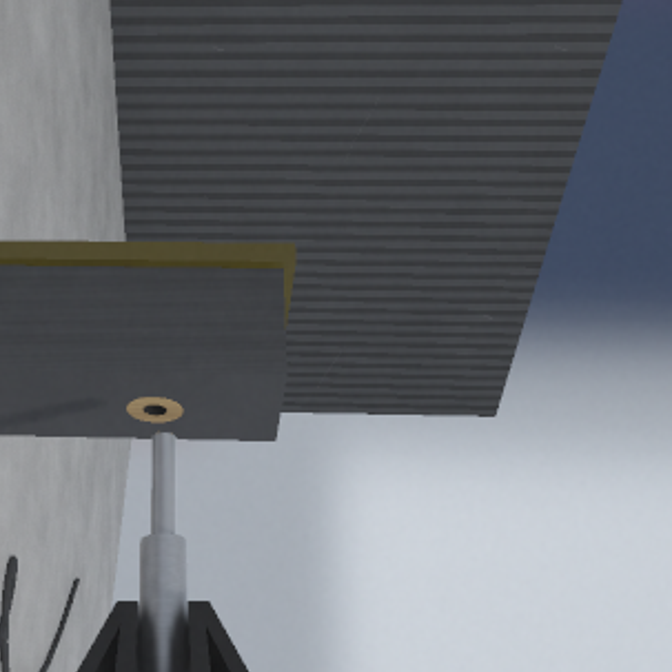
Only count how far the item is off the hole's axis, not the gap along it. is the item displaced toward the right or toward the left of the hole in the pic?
toward the right
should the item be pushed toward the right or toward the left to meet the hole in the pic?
toward the left
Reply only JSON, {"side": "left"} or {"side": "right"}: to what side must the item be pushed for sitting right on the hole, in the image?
{"side": "left"}
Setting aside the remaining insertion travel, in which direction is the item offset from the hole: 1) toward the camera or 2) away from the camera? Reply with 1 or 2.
1
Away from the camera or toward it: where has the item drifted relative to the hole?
Toward it
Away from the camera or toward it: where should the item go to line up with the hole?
Away from it
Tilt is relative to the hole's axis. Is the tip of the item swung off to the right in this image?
No.
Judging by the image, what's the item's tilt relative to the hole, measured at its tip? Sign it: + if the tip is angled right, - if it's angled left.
-2°
